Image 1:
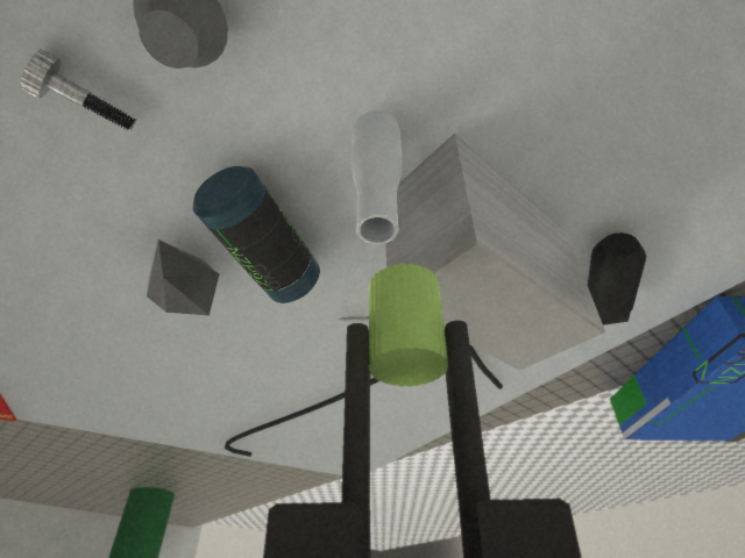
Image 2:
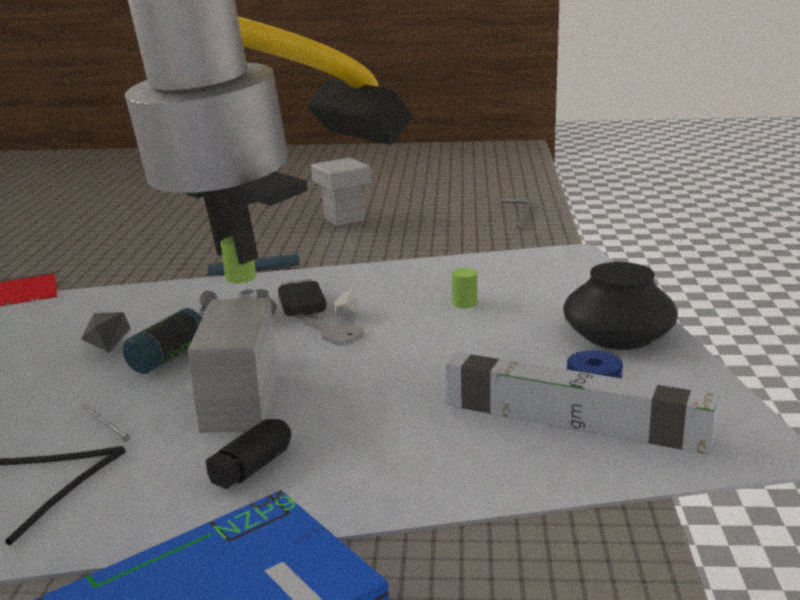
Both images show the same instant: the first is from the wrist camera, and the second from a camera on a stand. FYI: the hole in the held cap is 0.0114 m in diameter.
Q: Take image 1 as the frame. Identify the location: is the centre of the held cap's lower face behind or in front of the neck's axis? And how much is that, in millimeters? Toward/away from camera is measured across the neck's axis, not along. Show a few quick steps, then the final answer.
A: Image 1: leading end at [403, 286], neck at [377, 230]
Image 2: leading end at [240, 277], neck at [247, 292]
Let g be the gap along the axis, d the offset away from image 1's camera, and s the offset to the right in image 1
s ≈ 6.1 mm
In image 1 it looks 13.8 mm out along the axis: 0.69 g + 0.72 d - 0.03 s = 13.8
In image 2 it looks 8.5 mm out along the axis: 0.93 g - 0.2 d - 0.32 s = 8.5
Solving: g = 12.8 mm, d = 7.2 mm
So: 7.2 mm behind
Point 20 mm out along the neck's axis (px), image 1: [377, 292]
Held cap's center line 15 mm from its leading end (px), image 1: [406, 338]
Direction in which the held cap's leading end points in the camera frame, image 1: [-0.01, -0.77, 0.64]
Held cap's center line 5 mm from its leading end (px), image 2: [239, 269]
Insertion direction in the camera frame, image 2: [0.04, 0.92, 0.39]
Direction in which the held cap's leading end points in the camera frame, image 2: [0.04, 0.92, 0.39]
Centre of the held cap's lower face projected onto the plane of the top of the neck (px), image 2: [243, 298]
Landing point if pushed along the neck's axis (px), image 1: [401, 249]
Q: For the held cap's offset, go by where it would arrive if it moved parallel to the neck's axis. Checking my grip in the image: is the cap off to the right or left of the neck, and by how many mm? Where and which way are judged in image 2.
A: Left, 2.7 mm
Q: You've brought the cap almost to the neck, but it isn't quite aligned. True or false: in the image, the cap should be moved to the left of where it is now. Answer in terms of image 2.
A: False
